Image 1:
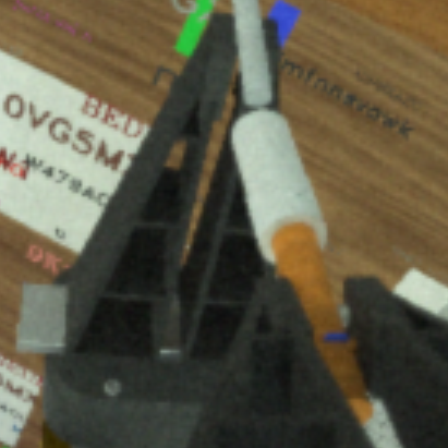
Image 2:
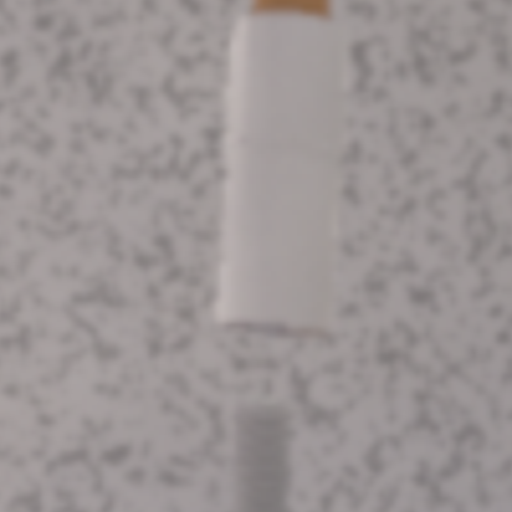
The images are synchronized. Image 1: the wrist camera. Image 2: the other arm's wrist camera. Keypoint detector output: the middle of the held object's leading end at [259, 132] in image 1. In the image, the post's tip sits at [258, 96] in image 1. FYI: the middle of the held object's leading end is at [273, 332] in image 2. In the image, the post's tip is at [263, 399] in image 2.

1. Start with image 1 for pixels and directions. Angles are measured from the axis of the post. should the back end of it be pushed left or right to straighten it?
left
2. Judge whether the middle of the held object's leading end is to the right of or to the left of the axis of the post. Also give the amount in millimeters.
Left, 0.6 mm
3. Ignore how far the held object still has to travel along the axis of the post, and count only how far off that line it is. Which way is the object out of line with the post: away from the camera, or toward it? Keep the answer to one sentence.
It is out of line away from the camera.
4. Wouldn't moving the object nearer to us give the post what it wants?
Yes
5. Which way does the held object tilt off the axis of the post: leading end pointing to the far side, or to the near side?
Far side
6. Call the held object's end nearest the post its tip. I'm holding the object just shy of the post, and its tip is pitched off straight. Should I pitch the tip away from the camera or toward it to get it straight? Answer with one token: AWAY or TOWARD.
TOWARD
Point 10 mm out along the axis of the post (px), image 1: [262, 131]
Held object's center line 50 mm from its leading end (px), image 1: [318, 320]
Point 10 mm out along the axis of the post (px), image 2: [265, 301]
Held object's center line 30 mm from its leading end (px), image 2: [290, 40]
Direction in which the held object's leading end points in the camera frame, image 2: [-0.07, 1.00, 0.06]
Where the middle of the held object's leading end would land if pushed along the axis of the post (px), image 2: [271, 403]
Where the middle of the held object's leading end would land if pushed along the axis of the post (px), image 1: [256, 107]
